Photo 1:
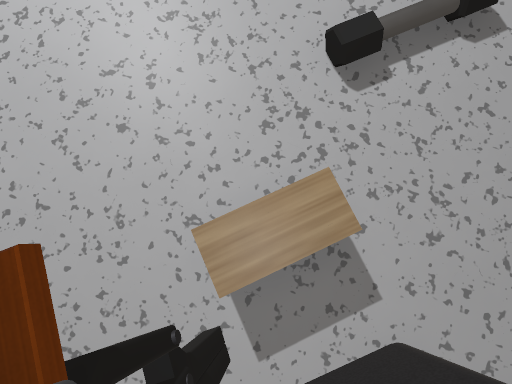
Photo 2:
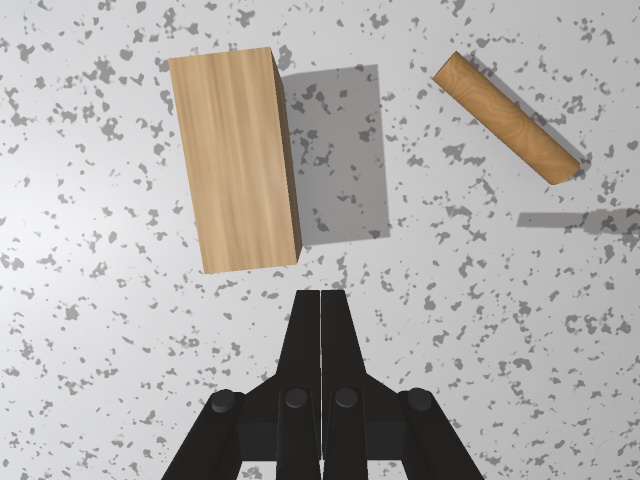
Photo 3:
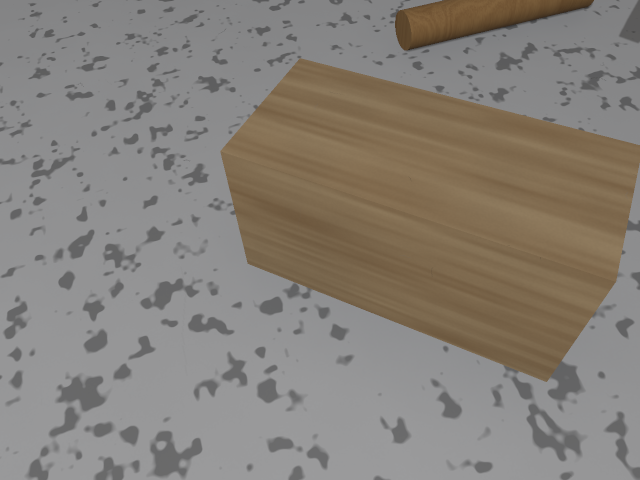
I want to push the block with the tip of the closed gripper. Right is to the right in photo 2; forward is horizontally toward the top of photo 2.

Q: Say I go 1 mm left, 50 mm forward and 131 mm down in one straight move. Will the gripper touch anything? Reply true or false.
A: true
